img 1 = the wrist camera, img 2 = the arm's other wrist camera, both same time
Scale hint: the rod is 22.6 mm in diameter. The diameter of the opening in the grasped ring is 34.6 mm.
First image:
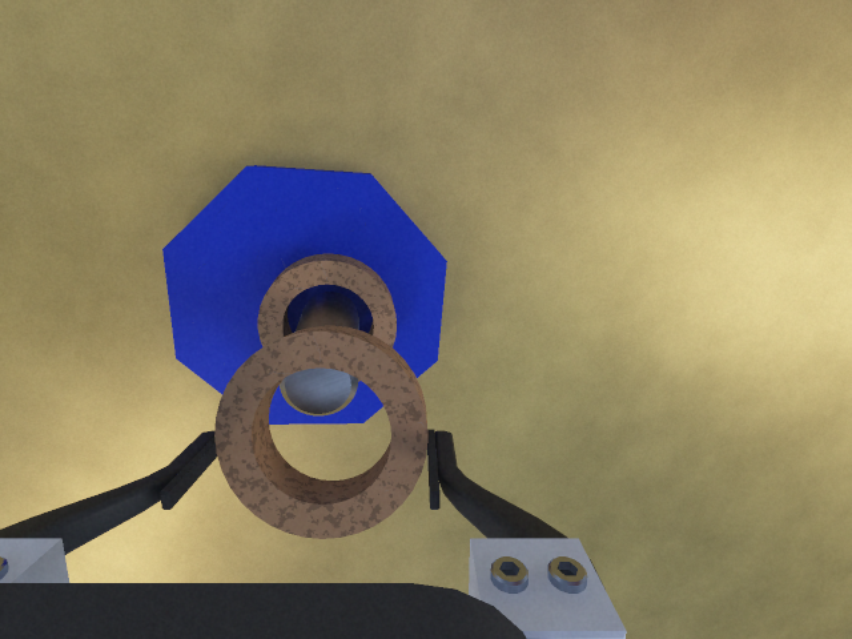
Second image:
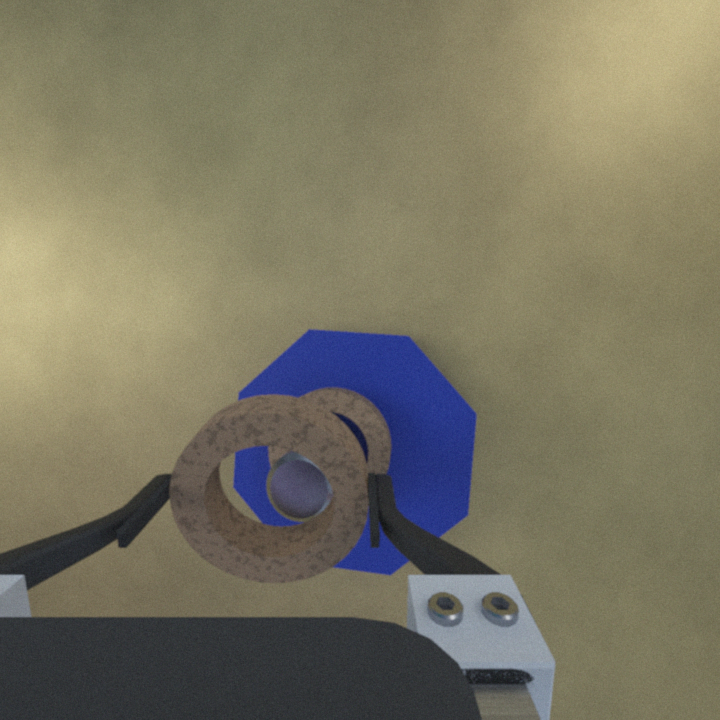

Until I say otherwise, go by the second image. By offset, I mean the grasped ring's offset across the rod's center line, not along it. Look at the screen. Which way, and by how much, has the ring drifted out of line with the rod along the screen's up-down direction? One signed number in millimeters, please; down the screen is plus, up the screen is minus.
-6 mm

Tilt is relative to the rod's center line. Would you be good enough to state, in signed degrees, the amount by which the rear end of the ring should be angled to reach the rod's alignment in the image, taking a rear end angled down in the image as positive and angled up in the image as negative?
-15°

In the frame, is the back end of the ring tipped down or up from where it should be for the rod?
down

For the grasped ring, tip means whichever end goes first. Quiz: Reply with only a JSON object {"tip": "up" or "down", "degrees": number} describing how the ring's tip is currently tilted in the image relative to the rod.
{"tip": "up", "degrees": 15}

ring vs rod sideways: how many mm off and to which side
4 mm, left

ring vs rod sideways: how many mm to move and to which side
4 mm, right

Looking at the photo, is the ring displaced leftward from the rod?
Yes

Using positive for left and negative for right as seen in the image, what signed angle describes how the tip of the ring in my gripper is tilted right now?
7°

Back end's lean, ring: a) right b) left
a
